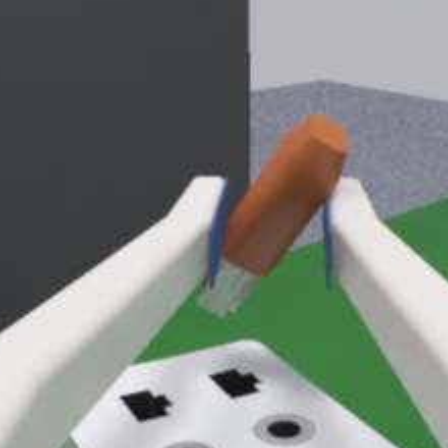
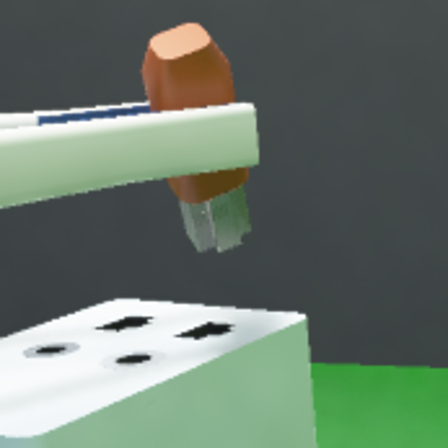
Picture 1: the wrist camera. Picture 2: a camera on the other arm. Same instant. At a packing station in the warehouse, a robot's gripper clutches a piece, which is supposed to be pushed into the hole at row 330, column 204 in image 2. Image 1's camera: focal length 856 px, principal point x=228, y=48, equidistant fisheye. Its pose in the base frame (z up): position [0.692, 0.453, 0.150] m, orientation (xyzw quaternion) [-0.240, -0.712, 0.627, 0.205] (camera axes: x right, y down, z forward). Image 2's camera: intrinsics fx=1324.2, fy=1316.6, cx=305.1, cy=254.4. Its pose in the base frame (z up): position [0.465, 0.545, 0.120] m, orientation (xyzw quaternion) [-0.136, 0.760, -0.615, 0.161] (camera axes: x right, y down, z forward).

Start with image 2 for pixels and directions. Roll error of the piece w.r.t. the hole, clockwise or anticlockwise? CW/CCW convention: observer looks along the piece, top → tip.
Clockwise
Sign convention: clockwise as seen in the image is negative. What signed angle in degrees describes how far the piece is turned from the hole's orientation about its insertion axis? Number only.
-32
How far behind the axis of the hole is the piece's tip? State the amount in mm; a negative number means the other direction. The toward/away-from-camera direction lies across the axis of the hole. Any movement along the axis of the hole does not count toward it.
6.8
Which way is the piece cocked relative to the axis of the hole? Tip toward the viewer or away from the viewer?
Away
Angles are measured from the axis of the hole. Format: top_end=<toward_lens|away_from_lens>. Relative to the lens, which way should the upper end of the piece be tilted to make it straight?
top_end=away_from_lens
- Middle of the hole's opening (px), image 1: x=233, y=383
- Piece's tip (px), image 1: x=213, y=295
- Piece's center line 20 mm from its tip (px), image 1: x=258, y=233
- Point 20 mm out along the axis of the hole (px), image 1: x=232, y=301
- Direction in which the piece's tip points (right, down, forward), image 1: [-0.47, 0.78, 0.41]
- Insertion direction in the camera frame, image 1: [0.01, 0.99, 0.13]
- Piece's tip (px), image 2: x=219, y=232
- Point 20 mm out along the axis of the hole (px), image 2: x=195, y=233
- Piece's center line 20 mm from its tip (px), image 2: x=204, y=159
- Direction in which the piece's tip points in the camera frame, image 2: [0.10, 0.69, 0.71]
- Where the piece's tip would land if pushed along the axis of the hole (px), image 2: x=227, y=320
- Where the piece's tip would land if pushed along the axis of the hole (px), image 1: x=214, y=368
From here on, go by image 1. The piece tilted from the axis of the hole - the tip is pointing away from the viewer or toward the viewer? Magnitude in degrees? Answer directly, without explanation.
21° away
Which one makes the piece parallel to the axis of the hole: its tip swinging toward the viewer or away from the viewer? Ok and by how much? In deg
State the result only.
21° toward
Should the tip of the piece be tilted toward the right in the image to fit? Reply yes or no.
yes
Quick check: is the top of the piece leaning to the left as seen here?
No.
